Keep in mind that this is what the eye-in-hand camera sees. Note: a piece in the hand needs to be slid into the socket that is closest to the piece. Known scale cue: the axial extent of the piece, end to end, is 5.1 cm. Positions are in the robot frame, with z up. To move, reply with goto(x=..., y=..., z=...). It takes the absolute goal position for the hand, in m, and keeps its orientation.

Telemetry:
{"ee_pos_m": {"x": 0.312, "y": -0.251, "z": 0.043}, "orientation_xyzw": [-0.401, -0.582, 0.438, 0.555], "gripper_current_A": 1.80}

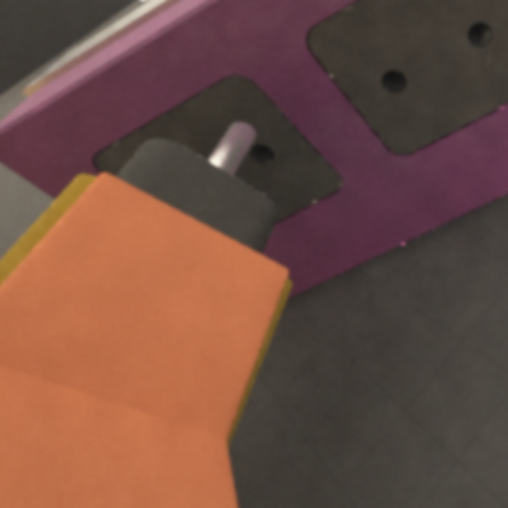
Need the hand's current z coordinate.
0.043
